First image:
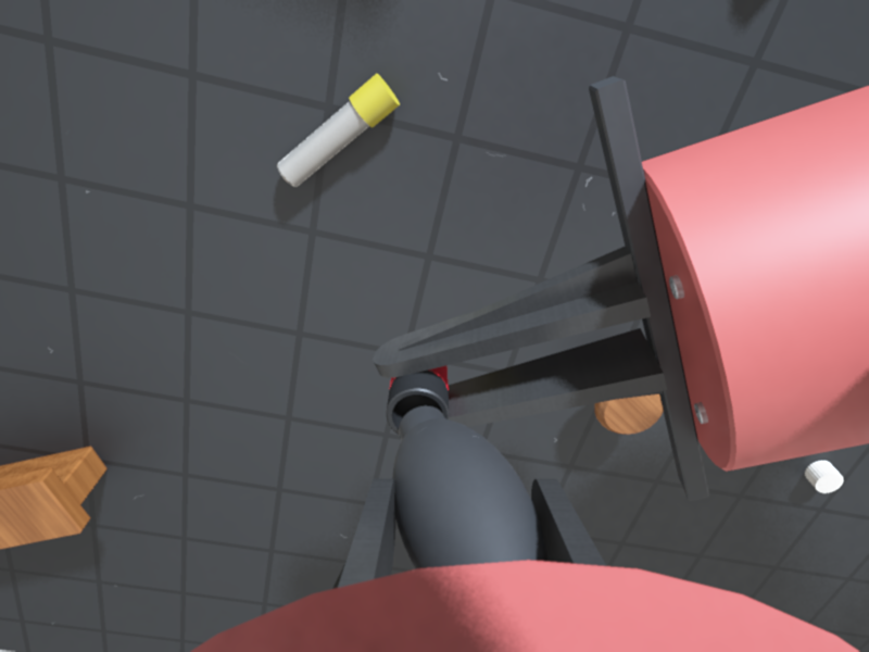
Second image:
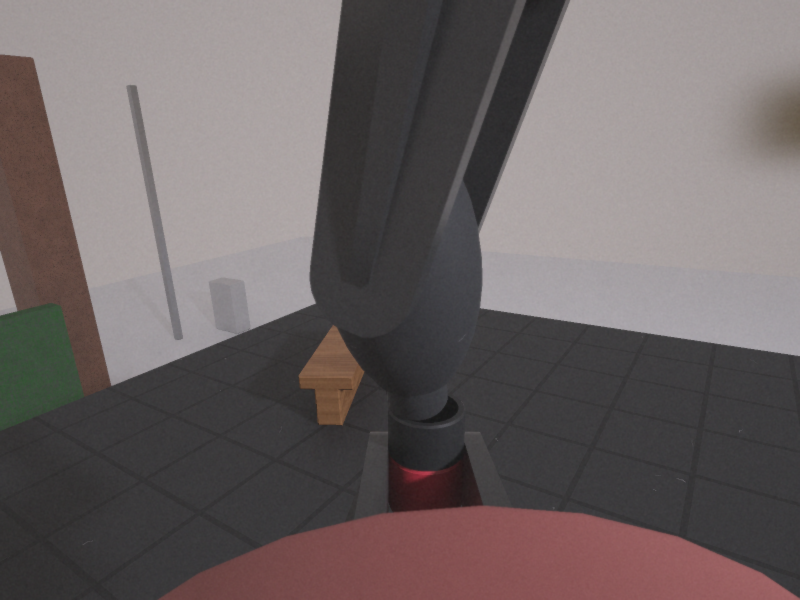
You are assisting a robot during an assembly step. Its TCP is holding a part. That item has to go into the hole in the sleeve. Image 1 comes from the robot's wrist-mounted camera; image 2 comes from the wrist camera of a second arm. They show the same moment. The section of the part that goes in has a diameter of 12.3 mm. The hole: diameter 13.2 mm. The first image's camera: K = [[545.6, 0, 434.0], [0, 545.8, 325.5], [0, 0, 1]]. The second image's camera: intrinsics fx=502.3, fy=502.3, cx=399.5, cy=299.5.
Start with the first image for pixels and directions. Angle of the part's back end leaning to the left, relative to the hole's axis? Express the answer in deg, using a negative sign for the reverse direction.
-18
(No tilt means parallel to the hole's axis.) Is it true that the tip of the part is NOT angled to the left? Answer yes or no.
no
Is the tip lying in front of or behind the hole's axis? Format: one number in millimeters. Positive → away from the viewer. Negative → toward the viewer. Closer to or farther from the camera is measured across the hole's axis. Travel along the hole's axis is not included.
1.5
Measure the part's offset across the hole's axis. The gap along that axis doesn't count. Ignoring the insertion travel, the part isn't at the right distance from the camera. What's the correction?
Bring it closer to the camera.
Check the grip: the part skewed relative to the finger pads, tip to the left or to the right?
Left
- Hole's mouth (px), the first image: (417, 416)
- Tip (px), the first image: (421, 425)
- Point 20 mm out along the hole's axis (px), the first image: (414, 468)
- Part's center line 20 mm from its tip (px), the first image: (446, 477)
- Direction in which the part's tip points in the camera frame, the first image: [-0.30, -0.42, 0.86]
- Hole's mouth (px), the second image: (426, 406)
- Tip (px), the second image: (417, 398)
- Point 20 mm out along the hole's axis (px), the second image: (428, 314)
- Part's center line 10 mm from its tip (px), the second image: (413, 362)
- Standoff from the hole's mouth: 1.9 mm
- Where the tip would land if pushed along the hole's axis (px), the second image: (417, 407)
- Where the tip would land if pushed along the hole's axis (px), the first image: (421, 421)
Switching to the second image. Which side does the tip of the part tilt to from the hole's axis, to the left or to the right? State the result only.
Right
